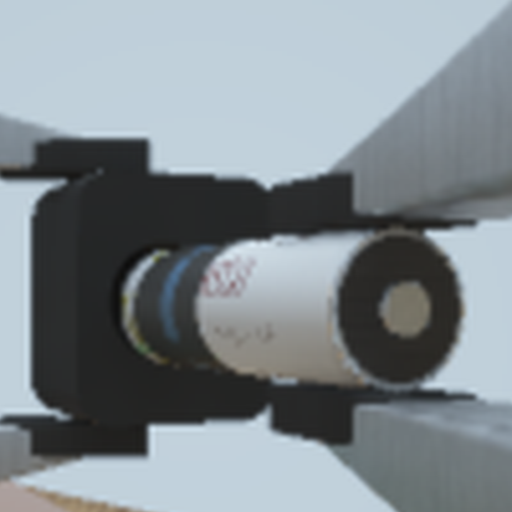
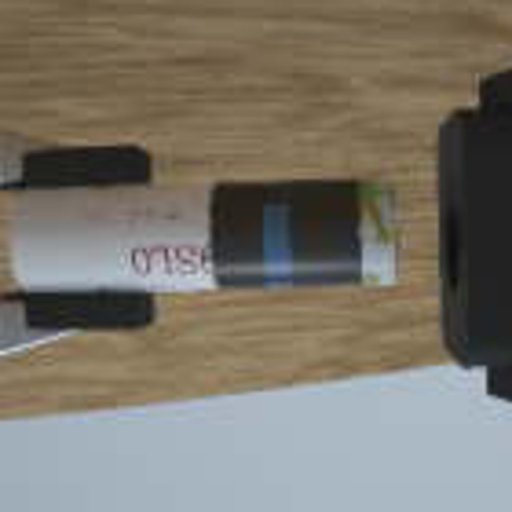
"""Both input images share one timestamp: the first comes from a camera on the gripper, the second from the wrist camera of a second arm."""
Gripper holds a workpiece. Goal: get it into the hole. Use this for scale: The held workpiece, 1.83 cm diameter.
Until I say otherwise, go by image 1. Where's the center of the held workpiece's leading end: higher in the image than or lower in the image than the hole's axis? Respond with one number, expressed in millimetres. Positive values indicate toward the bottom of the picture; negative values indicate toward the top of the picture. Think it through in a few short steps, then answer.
Tip at x=174, y=307, hole at x=165, y=302
Gap along the axis ≈ 10.4 mm
Pushed straight in, it lands at x=150, y=307
Its miss has a component of 5.3 px toward the bottom of the picture
Scale that way ≈ 5.91 px/mm
Offset = 5.3 / 5.91 = 0.9 mm
So: 0.9
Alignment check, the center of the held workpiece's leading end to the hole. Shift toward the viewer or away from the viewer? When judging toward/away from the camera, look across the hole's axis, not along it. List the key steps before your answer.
Image 1: tip at x=174, y=307, hole at x=165, y=302
Image 2: tip at x=393, y=231, hole at x=452, y=235
Let g be the gap along the axis, d the offset away from image 1's camera, and s the offset downward in image 1
s ≈ 0.9 mm
In image 1 it looks 1.4 mm out along the axis: 0.38 g + 0.93 d - 0.01 s = 1.4
In image 2 it looks 10.0 mm out along the axis: 0.99 g + 0.13 d = 10.0
Solving: g = 10.5 mm, d = -2.8 mm
So: Away
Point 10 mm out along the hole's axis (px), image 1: x=189, y=301
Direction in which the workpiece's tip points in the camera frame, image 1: [-0.40, -0.03, 0.91]
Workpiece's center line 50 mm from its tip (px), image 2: x=105, y=238
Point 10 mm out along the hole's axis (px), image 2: x=394, y=236
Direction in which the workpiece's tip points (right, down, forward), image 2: [0.99, -0.03, 0.11]
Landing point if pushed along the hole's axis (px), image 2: x=453, y=229
